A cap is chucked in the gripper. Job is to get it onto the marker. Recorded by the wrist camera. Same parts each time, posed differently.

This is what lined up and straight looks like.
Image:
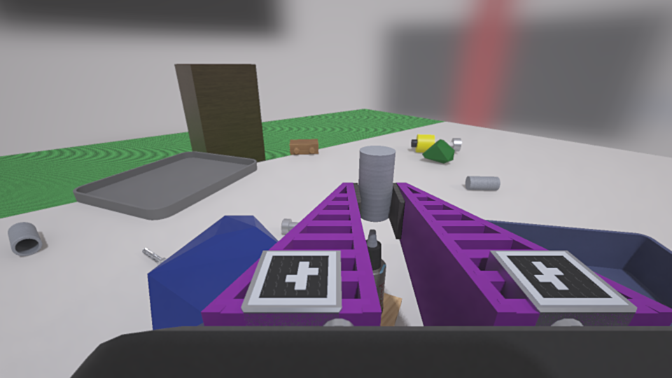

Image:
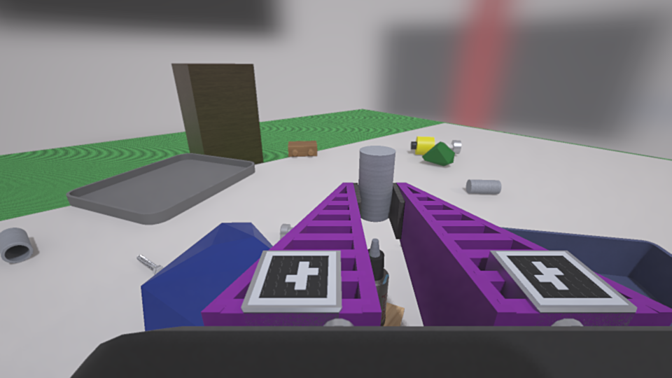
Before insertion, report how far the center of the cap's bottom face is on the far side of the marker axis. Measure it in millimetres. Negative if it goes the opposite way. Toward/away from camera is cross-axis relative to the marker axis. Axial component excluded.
5.4
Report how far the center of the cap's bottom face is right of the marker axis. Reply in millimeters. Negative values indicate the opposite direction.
-1.6
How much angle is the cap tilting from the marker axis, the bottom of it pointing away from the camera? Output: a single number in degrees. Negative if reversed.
0
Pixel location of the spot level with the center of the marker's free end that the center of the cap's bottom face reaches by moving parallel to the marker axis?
(372,233)

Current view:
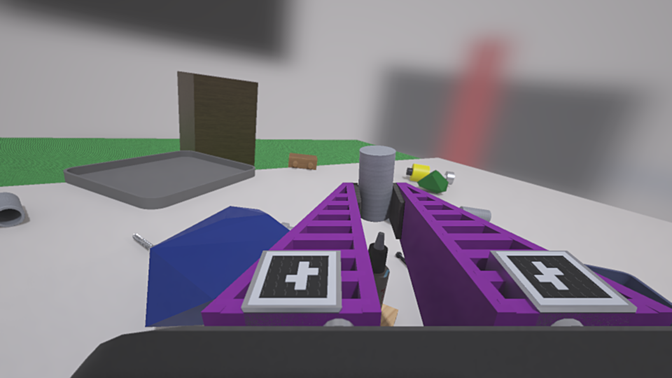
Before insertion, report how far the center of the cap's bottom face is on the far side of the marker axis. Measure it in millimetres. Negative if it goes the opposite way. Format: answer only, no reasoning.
-3.5
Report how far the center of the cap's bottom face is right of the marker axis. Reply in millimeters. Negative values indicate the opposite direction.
-5.3
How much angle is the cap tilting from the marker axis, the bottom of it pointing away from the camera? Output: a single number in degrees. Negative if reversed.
7
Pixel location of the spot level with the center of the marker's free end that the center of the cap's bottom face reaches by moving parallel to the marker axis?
(369,234)

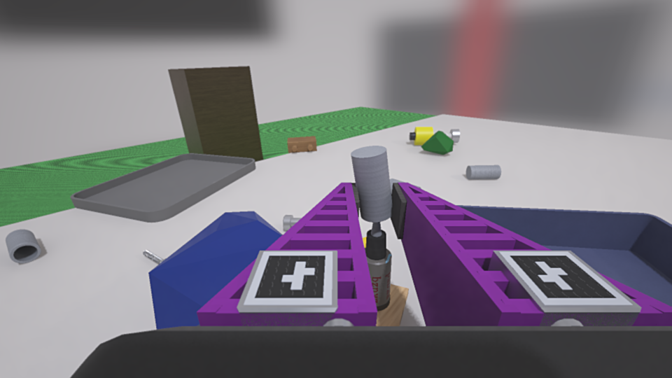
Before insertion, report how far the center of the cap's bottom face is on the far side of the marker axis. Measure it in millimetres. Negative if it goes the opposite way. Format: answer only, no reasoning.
0.1
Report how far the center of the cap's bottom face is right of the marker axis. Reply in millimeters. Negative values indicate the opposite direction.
0.0
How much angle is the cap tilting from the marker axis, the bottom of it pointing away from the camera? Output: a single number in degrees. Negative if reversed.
2
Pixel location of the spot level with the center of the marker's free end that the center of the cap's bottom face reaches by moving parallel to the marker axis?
(376,219)

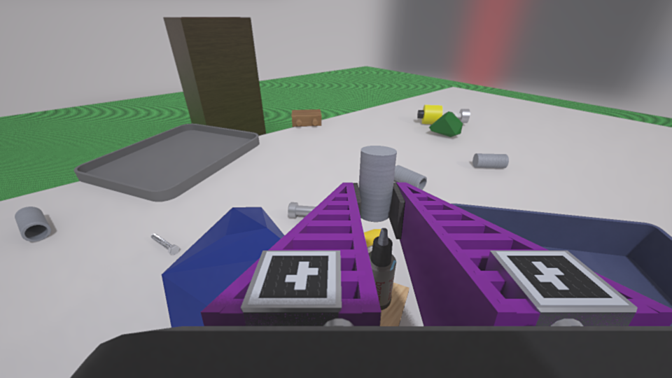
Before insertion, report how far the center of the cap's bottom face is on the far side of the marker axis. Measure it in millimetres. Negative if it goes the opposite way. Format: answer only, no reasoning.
0.7
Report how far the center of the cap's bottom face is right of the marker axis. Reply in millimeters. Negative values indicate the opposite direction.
-5.7
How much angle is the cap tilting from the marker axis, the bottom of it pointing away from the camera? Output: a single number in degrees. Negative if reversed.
-8
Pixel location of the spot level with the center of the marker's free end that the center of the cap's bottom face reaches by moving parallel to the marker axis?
(372,227)

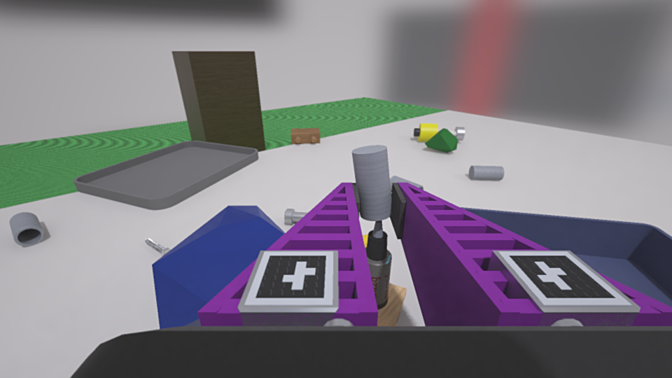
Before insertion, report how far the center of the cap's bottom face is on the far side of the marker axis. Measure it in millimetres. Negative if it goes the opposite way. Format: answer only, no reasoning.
-0.9
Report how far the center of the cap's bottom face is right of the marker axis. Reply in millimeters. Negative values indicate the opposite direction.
-1.4
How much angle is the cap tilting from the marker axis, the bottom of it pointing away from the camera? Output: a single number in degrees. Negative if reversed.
-5
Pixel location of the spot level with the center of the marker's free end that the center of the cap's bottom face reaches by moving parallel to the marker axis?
(375,222)

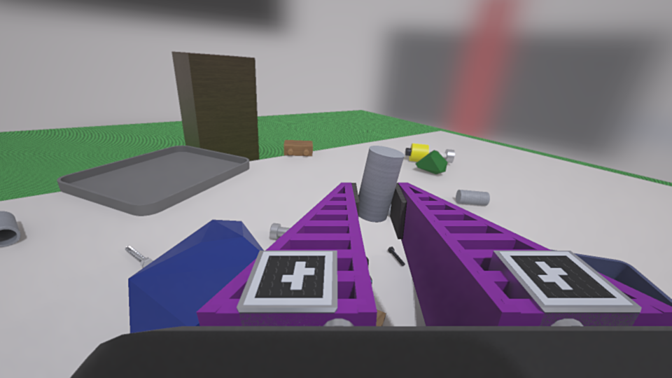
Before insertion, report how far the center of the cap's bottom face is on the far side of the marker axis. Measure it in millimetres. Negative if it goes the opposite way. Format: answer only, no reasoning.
3.9
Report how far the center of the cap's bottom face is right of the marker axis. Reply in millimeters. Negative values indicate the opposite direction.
2.5
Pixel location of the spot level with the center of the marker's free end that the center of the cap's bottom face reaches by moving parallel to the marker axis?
(366,242)

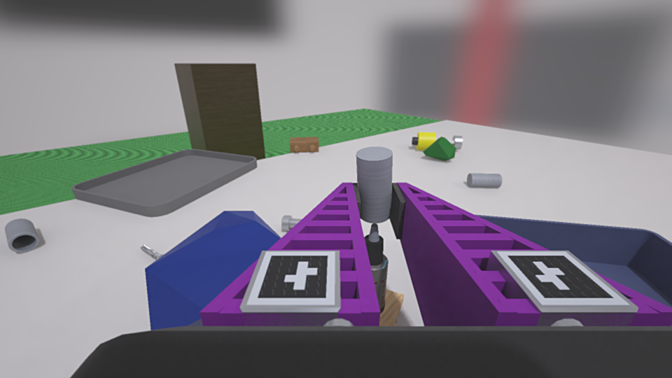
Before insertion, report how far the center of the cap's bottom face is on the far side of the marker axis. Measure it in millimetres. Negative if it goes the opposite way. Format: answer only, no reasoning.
1.6
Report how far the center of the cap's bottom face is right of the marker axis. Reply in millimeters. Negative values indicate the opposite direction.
-0.2
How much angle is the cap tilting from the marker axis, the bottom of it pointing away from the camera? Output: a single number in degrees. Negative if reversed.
6
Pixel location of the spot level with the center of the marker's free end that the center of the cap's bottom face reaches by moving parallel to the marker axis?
(374,223)
